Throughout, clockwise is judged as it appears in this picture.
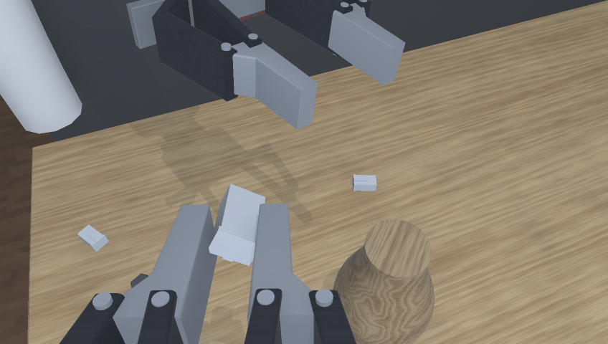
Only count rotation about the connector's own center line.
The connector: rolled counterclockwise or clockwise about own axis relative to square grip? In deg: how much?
Clockwise, 28 degrees
